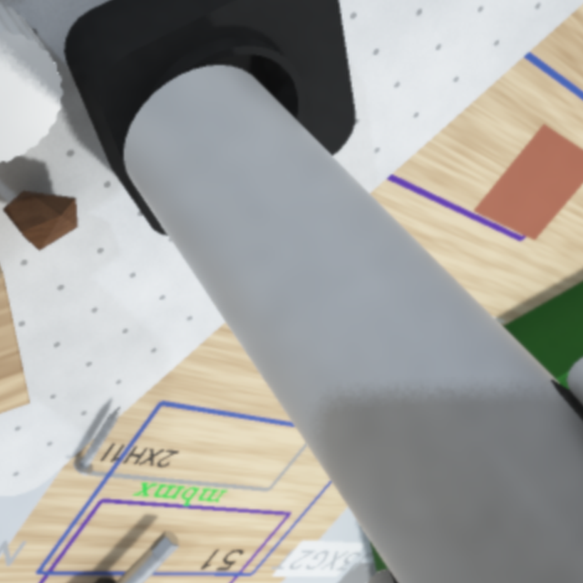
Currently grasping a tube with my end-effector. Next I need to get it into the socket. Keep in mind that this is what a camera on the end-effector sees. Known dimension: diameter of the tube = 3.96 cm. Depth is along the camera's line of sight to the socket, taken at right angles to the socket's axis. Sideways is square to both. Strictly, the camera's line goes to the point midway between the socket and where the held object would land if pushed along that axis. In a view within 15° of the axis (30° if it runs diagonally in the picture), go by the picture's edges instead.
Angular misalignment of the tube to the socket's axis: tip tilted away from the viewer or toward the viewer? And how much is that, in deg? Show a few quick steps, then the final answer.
Tip at (197, 135)
50 mm back along its center line: (306, 269)
If it were straight, that would be at (305, 255)
The difference has a component of 12.5 px away from the viewer
At about 3.12 px/mm, that's 12.5 / 3.12 = 4.0 mm
Its rear end leans asin(4.0 / 50) = 5° that way, so its tip points toward the viewer
=> toward, 5°
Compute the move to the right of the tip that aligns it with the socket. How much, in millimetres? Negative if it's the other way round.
7.0
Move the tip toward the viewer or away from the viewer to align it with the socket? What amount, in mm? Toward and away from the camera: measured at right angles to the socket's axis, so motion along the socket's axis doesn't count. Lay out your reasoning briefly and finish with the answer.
Tip at (197, 135), socket at (228, 128)
Gap along the axis ≈ 6.5 mm
Pushed straight in, it lands at (186, 123)
Its miss has a component of 32.3 px toward the viewer
Scale that way ≈ 2.95 px/mm
Offset = 32.3 / 2.95 = 10.9 mm
=> away, 10.9 mm
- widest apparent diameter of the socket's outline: 161 px
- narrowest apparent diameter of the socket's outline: 120 px
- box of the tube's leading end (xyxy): [124, 66, 267, 199]
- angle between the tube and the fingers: 29°
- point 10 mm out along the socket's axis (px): (246, 147)
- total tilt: 5°
